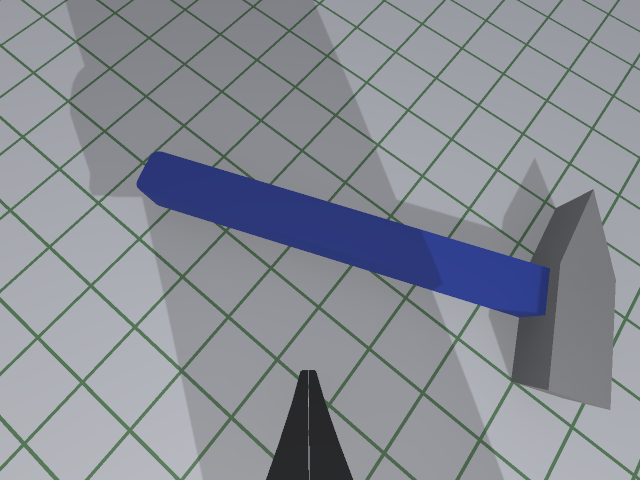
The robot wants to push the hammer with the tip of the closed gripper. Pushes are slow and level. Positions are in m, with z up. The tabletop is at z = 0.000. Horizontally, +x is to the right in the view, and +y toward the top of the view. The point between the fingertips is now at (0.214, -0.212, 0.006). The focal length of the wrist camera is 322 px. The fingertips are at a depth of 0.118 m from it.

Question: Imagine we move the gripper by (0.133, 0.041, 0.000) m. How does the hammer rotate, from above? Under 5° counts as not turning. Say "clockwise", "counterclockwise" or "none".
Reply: counterclockwise
